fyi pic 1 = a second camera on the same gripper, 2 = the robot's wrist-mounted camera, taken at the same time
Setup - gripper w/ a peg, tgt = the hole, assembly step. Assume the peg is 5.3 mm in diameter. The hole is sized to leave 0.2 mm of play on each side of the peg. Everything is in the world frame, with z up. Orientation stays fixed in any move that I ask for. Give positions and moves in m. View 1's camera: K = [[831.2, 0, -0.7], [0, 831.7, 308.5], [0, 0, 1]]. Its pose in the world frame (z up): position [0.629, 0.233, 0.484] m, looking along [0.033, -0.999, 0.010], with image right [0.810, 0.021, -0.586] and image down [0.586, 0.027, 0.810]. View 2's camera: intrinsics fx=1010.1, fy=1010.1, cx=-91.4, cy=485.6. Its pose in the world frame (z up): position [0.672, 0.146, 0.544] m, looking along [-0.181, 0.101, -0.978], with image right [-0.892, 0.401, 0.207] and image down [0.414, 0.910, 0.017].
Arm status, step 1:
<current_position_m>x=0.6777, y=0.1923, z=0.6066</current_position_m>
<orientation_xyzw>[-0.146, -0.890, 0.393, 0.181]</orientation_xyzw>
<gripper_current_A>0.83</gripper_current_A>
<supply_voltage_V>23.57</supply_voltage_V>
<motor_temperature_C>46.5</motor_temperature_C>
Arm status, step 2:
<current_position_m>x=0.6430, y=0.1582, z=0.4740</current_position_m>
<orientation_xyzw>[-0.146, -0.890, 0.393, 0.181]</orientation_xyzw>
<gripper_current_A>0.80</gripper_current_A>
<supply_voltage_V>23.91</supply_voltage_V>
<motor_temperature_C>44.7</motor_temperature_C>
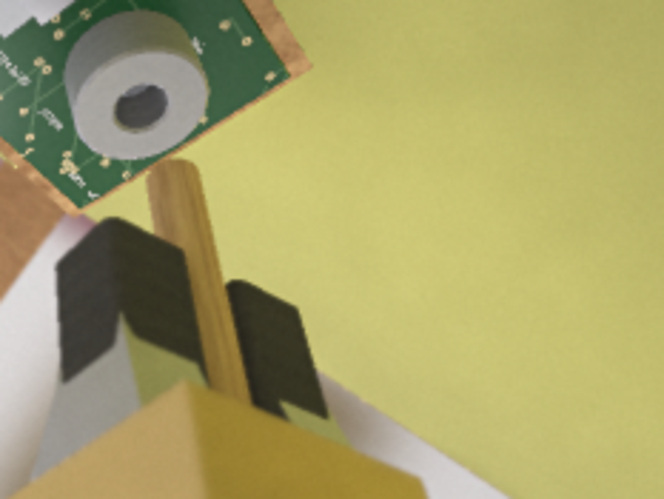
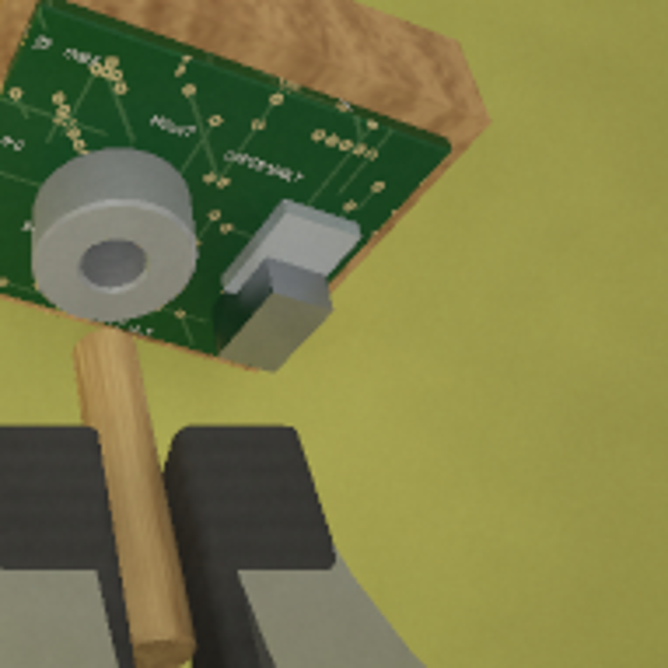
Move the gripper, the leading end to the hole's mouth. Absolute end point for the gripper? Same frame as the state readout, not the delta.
x=0.6369, y=0.1523, z=0.4688
